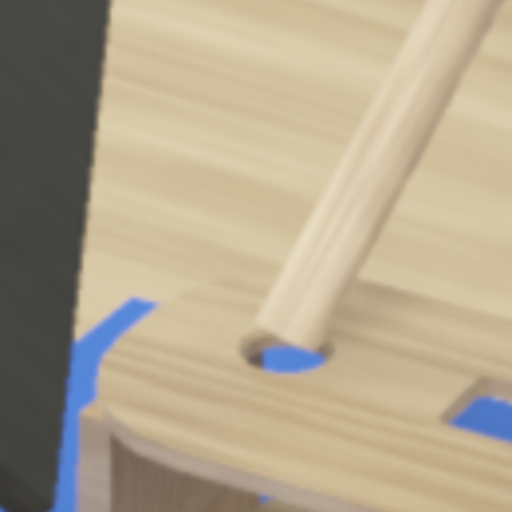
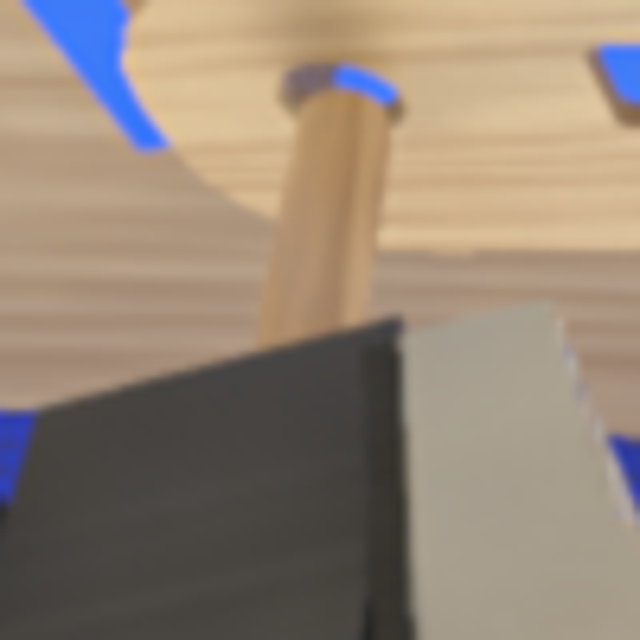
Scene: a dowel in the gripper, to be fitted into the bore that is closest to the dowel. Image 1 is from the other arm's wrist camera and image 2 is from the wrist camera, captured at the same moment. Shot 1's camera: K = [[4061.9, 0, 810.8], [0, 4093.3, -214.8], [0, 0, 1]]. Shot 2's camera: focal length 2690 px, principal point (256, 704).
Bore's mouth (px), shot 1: (286, 348)
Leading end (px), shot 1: (286, 334)
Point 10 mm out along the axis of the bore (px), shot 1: (288, 238)
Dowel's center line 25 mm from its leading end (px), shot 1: (434, 59)
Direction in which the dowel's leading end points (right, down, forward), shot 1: [-0.47, 0.88, -0.03]
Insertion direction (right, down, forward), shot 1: [-0.07, 0.93, 0.36]
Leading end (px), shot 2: (343, 131)
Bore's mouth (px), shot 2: (339, 101)
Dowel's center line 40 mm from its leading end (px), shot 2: (275, 541)
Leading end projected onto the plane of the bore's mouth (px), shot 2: (348, 106)
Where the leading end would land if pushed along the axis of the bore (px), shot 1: (286, 353)
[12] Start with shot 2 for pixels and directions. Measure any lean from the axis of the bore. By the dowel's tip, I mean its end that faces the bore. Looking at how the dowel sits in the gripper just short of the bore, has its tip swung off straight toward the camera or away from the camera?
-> Its tip has swung 33° away from the camera.
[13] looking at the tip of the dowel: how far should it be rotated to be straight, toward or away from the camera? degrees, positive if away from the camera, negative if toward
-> -33°
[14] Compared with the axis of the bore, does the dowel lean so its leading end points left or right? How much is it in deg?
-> Left, 1°
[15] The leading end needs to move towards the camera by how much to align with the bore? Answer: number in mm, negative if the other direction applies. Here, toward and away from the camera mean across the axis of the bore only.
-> 0
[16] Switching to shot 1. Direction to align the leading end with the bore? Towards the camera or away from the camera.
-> Away
